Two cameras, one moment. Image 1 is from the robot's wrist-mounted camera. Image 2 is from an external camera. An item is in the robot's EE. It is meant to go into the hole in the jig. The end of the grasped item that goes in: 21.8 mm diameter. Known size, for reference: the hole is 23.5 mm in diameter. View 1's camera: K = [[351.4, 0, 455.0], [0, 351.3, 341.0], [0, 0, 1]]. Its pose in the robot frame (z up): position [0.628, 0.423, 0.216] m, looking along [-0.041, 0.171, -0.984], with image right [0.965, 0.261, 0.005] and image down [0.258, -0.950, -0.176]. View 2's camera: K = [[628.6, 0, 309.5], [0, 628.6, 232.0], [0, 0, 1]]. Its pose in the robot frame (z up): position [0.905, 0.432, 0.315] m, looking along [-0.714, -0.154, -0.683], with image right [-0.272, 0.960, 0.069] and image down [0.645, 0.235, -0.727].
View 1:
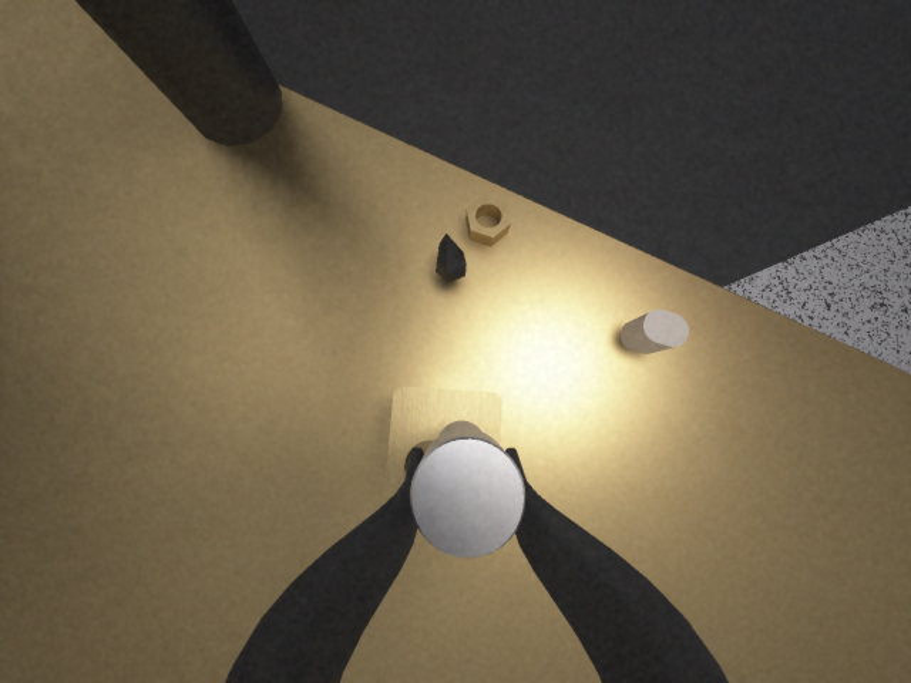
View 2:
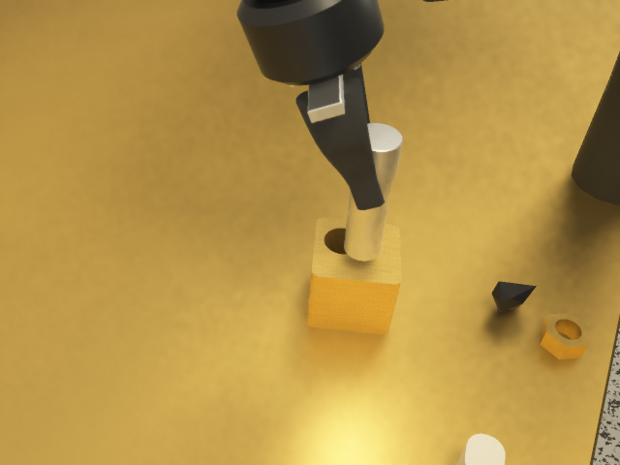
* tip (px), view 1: [461, 445]
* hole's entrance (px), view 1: [430, 466]
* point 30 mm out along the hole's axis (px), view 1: [424, 480]
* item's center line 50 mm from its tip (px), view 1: [464, 469]
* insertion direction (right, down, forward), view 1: [-0.01, 0.18, 0.98]
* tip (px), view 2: [362, 247]
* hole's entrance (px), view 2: [342, 240]
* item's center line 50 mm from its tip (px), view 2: [371, 181]
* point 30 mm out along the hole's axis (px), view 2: [348, 204]
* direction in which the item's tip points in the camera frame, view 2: [-0.05, 0.73, 0.68]
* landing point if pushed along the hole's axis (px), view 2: [360, 258]
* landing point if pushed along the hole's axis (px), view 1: [461, 443]

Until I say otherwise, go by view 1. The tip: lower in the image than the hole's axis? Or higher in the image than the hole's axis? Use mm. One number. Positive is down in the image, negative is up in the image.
-10.2

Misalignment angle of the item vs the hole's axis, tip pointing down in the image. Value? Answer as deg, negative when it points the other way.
-1

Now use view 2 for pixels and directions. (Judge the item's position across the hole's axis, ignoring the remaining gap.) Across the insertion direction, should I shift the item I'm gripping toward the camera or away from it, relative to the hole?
I should shift it away from the camera.

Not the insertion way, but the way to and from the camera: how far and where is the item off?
12.7 mm too close to the camera

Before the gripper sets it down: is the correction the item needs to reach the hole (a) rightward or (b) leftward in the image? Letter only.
b

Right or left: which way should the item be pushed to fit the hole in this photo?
It should be pushed to the left.
